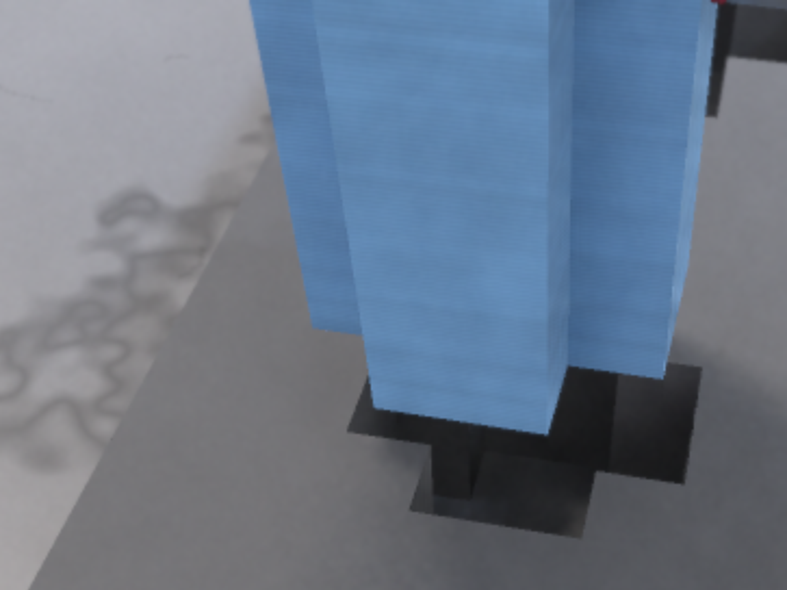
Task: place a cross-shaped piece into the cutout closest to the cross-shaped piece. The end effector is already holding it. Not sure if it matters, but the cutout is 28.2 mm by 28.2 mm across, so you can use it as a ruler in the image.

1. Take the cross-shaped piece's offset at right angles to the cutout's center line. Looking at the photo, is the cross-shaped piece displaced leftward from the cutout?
Yes
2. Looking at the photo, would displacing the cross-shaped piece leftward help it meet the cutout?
No
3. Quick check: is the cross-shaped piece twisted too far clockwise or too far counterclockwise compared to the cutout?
clockwise
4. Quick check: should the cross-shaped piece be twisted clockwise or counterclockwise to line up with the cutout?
counterclockwise
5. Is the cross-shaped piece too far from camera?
Yes
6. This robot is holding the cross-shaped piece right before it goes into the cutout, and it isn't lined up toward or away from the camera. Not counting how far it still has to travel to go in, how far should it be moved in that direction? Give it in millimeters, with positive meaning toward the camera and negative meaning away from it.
+0.6 mm
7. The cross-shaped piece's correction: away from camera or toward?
Toward the camera.
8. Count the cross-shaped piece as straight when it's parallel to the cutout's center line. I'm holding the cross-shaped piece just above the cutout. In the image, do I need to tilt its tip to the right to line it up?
No
